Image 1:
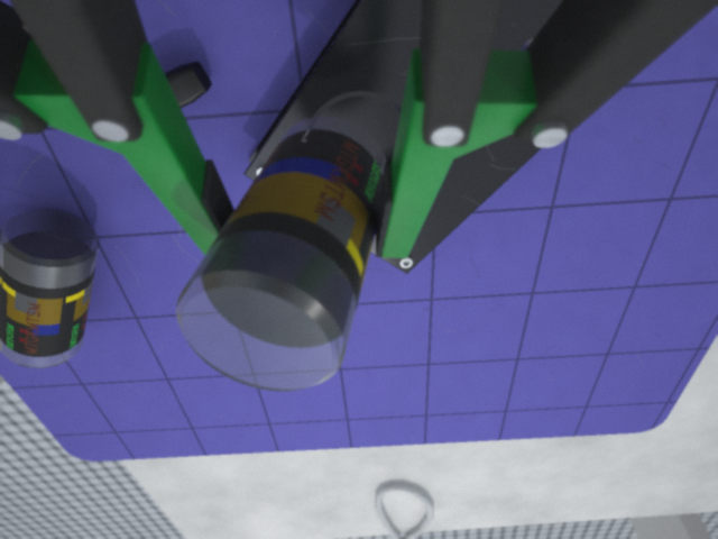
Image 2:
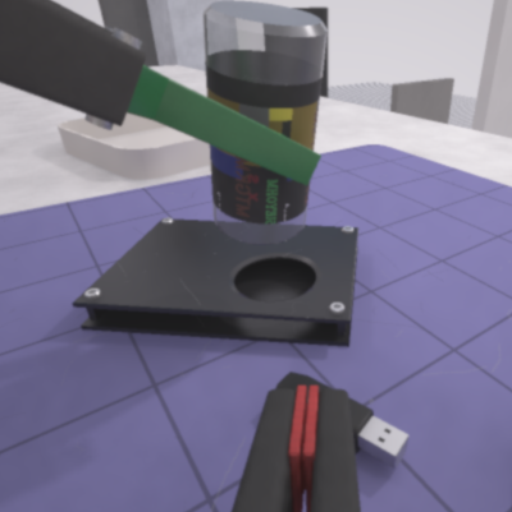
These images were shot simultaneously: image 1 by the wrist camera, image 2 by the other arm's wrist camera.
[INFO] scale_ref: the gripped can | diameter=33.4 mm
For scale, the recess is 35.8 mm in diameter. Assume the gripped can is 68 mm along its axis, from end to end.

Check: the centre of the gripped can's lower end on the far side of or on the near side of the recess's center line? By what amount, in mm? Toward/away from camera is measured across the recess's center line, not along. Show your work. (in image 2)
Image 2: leading end at (260, 221), recess at (275, 274)
Image 1: leading end at (332, 168), recess at (360, 147)
Let g be the gap along the axis, d the offset away from image 2's camera, and s the offset to the right in image 2
s ≈ -4.1 mm
In image 2 it looks 20.5 mm out along the axis: 0.85 g + 0.53 d + 0.01 s = 20.5
In image 1 it looks -8.6 mm across the axis (right is positive): 0.9 d - 0.44 s = -8.6
Solving: g = 31.4 mm, d = -11.6 mm
So: Near side, 11.6 mm
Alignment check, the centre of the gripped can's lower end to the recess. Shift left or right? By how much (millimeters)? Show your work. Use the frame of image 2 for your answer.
Leading end at (260, 221), recess at (275, 274)
Gap along the axis ≈ 31.4 mm
Pushed straight in, it lands at (266, 290)
Its miss has a component of 9.9 px left
Scale that way ≈ 2.39 px/mm
Offset = 9.9 / 2.39 = 4.1 mm
So: Right, 4.1 mm
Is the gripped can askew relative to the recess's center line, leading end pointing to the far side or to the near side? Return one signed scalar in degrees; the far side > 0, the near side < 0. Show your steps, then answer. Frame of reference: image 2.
If it were straight, the gripped can would be seen about 66° from end-on
It's seen about 56° from end-on
Its rear end leans 66 - 56 = 10° to the near side, so its leading end points to the far side
So: 10
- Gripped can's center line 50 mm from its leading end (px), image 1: (283, 281)
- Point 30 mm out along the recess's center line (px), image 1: (363, 190)
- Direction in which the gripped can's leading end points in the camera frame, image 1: [0.18, -0.65, 0.74]
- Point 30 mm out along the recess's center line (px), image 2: (270, 211)
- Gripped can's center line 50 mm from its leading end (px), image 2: (264, 81)
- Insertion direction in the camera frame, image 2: [-0.01, 0.86, 0.51]
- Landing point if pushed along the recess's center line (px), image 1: (334, 125)
